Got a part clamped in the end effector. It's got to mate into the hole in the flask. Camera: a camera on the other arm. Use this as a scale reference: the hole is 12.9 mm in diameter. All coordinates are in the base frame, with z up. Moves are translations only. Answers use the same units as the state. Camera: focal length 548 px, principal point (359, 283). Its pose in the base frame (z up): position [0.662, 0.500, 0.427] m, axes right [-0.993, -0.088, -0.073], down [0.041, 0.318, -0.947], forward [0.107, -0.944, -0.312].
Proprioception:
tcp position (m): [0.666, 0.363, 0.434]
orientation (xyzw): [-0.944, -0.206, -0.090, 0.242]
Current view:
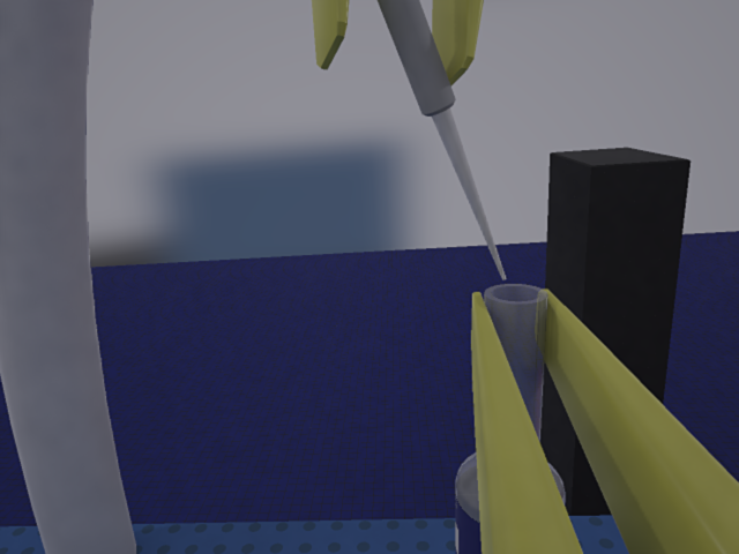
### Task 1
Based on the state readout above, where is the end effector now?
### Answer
[0.666, 0.363, 0.434]

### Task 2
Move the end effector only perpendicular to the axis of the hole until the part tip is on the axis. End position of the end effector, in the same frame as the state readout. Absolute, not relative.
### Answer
[0.663, 0.366, 0.434]

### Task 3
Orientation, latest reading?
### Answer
[-0.944, -0.206, -0.090, 0.242]
